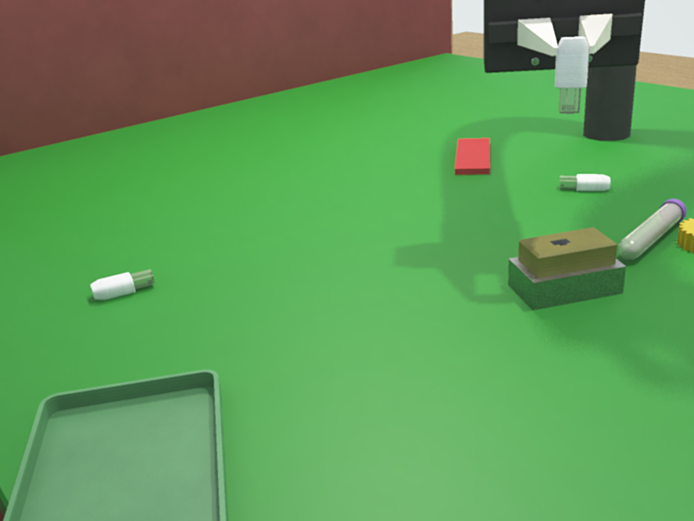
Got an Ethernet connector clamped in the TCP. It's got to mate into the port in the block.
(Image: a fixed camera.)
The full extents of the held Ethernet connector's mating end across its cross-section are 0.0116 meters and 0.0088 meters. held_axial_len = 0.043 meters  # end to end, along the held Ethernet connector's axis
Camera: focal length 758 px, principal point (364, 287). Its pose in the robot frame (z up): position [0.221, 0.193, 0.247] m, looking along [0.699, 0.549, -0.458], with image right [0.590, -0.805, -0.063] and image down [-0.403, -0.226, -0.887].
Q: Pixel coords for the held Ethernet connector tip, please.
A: (568, 112)
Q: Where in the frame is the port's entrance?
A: (560, 241)
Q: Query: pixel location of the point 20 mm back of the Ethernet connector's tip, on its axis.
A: (570, 78)
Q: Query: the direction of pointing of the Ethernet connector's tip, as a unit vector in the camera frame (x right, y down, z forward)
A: [0.04, 0.93, 0.37]
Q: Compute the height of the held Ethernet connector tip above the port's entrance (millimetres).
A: 86
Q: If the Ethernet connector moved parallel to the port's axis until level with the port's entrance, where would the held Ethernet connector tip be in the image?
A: (561, 241)
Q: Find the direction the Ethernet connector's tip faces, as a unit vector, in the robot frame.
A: [-0.09, -0.04, -1.00]
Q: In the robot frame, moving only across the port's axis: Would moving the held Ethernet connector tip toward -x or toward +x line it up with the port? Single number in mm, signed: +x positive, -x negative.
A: -2
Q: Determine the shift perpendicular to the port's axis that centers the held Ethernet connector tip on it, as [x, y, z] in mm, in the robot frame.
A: [-1.5, -0.1, 0.0]
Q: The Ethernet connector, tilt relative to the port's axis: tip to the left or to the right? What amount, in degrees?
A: 0 deg
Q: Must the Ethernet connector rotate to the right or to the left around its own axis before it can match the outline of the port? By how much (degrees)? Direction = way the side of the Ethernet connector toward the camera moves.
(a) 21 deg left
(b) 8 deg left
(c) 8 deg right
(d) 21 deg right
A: d
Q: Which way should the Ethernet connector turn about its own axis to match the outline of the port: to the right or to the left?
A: Right
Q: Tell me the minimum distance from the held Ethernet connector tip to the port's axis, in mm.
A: 2
